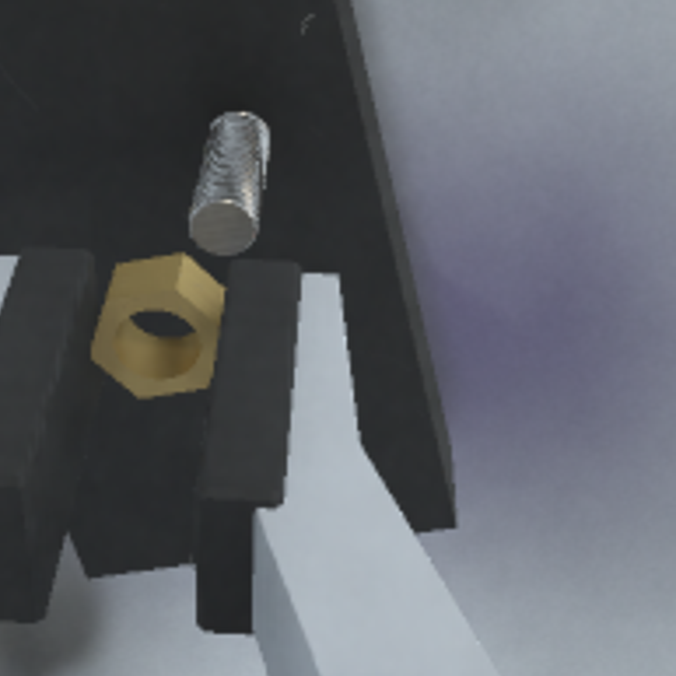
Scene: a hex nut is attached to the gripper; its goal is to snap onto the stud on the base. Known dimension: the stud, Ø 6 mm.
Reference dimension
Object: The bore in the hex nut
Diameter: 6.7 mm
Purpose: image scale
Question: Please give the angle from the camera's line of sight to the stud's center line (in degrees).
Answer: 35
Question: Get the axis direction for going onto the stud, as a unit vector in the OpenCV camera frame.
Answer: [0.01, -0.45, 0.89]
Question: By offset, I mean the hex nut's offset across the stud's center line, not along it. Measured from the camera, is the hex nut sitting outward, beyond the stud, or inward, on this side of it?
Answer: Outward
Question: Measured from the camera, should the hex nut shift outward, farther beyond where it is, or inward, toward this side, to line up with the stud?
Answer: Inward
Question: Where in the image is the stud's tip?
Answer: [222, 228]
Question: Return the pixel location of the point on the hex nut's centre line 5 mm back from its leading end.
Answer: [157, 344]
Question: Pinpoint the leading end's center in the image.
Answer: [166, 305]
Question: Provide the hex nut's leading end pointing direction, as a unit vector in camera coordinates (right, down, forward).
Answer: [0.01, -0.44, 0.90]
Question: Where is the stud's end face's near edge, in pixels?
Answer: [228, 200]
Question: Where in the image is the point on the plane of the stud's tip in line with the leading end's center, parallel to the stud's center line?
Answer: [177, 260]
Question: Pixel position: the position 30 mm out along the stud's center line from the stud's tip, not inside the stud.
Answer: [172, 499]
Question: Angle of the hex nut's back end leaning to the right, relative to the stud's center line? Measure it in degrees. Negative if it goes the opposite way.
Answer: 0
